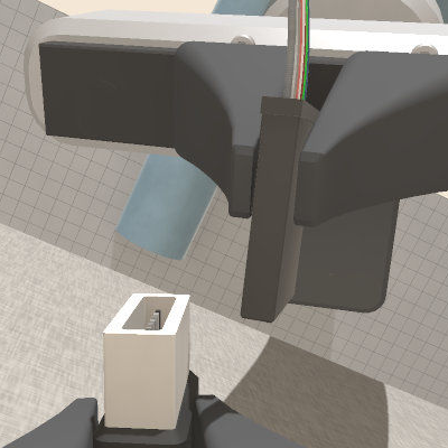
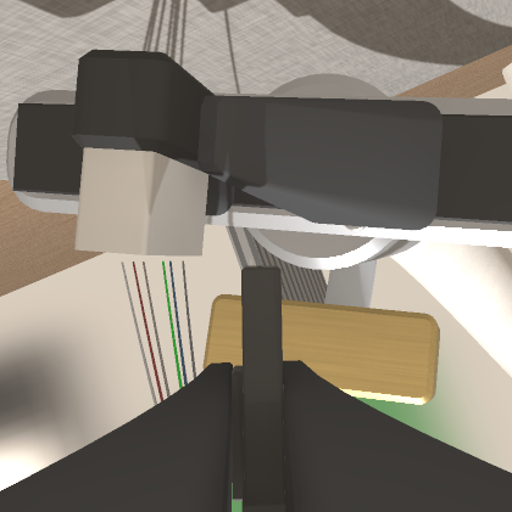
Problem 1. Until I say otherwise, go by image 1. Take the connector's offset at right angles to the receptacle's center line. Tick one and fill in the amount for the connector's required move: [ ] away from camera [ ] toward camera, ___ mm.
Toward camera, 2 mm

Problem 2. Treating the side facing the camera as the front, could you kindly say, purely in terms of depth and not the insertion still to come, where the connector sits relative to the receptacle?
Behind it

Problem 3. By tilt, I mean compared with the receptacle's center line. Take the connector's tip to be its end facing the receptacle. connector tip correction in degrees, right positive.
5

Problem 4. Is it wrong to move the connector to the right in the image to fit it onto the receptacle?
Yes

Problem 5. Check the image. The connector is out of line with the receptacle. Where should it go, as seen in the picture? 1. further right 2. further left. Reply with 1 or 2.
2

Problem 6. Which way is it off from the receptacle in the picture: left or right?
Right
